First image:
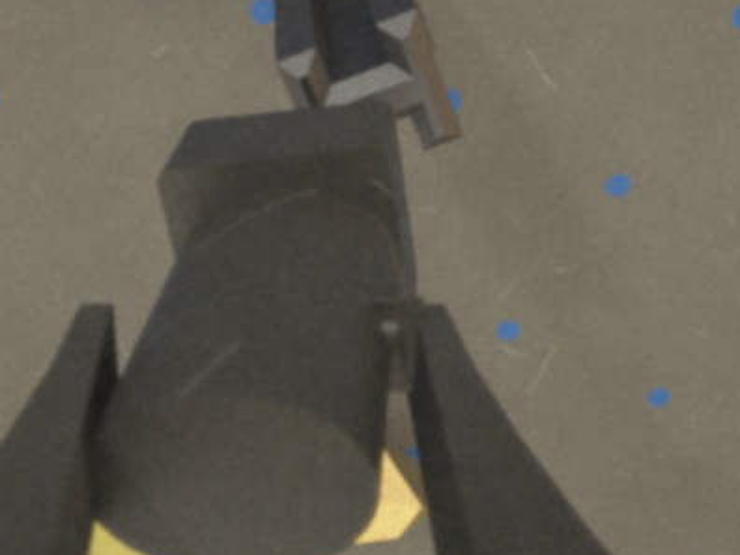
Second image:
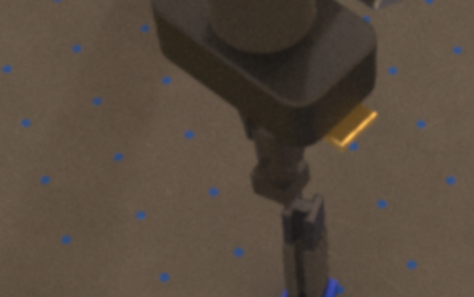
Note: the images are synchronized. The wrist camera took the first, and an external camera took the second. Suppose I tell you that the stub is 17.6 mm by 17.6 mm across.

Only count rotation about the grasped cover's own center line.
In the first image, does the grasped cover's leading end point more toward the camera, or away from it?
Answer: away

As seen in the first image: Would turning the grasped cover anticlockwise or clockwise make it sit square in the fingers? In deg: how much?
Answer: clockwise, 10°

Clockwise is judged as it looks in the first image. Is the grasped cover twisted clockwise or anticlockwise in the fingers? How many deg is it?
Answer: anticlockwise, 10°

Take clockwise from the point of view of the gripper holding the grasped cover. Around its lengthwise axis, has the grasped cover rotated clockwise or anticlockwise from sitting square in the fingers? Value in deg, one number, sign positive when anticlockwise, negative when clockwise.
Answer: 10
